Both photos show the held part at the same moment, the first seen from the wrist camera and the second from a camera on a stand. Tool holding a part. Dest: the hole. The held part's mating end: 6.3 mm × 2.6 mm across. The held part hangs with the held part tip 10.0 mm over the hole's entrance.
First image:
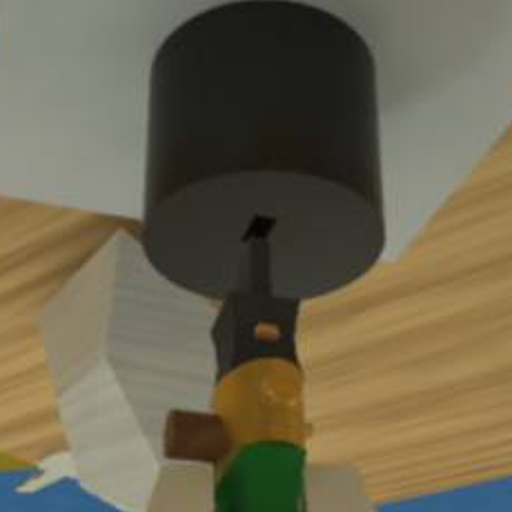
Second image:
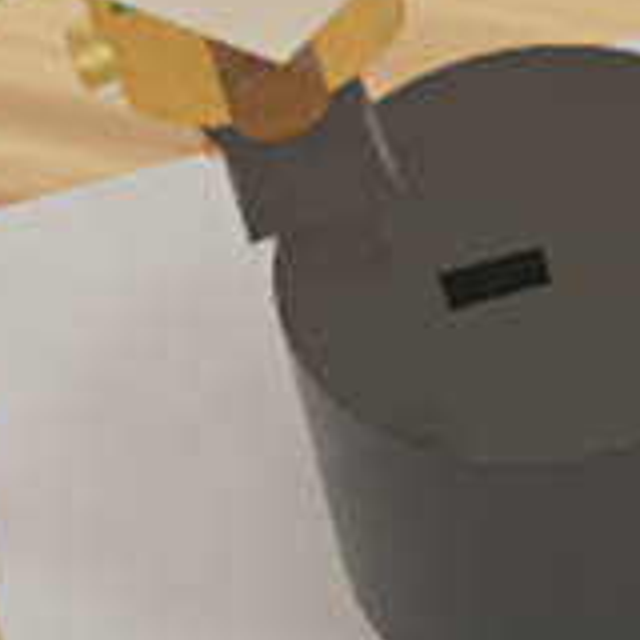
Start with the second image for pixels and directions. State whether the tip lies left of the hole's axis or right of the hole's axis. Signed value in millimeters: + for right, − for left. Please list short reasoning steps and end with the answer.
Tip at (346, 264), hole at (495, 278)
Gap along the axis ≈ 10.0 mm
Pushed straight in, it lands at (369, 362)
Its miss has a component of 140.3 px left
Scale that way ≈ 15.42 px/mm
Offset = 140.3 / 15.42 = 9.1 mm
Answer: -9.1
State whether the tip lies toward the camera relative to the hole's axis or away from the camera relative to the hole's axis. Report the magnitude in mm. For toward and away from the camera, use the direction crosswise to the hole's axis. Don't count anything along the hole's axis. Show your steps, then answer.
The second image: tip at (346, 264), hole at (495, 278)
The first image: tip at (252, 251), hole at (258, 230)
Let g be the gap along the axis, d the offset away from the second image's camera, and s the offset to the right in the second image
s ≈ -9.1 mm
In the second image it looks 2.6 mm out along the axis: 0.64 g + 0.77 d + 0.02 s = 2.6
In the first image it looks -0.8 mm across the axis (right is positive): 0.92 d - 0.38 s = -0.8
Solving: g = 9.9 mm, d = -4.6 mm
Answer: Toward, 4.6 mm
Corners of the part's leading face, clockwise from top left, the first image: (249, 235), (269, 238), (255, 267), (236, 264)
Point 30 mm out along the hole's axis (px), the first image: (259, 423)
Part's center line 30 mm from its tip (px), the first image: (257, 460)
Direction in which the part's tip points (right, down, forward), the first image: [0.00, -0.89, 0.46]
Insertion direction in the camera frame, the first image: [0.01, -0.92, 0.38]
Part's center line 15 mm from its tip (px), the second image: (289, 114)
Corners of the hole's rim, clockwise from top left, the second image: (436, 273), (540, 245), (553, 283), (448, 312)
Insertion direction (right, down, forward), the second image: [0.08, 0.63, 0.77]
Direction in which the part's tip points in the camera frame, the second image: [0.15, 0.60, 0.78]
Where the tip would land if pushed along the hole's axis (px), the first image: (252, 187)
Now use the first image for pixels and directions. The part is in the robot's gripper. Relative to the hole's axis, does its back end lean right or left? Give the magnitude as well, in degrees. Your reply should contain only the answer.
Right, 1°
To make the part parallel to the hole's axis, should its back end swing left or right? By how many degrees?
Left, 1°
